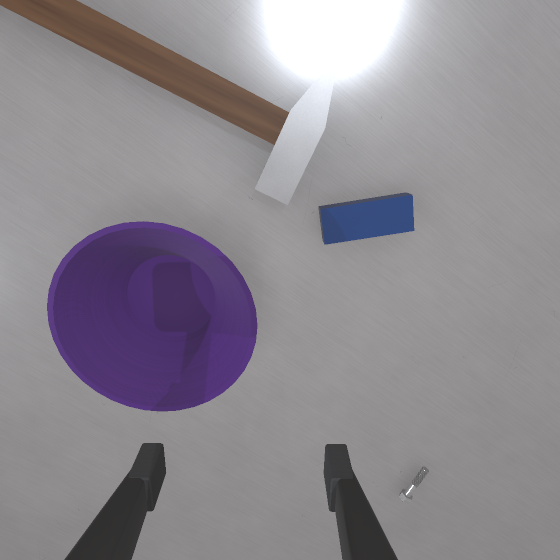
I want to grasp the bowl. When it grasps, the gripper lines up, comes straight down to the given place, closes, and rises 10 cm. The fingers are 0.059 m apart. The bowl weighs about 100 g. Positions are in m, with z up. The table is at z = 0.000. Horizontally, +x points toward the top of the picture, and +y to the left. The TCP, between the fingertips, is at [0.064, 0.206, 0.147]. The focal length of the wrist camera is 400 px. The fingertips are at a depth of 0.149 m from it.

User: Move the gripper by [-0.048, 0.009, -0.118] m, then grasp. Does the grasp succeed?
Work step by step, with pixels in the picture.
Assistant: Open fingertips: [202, 385] and [288, 386]
Their height above the table: 0.029 m
Way in: a finger hits the bowl at [186, 408].
Answer: No.

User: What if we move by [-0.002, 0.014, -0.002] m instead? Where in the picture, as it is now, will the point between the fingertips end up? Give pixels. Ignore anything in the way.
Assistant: [209, 459]
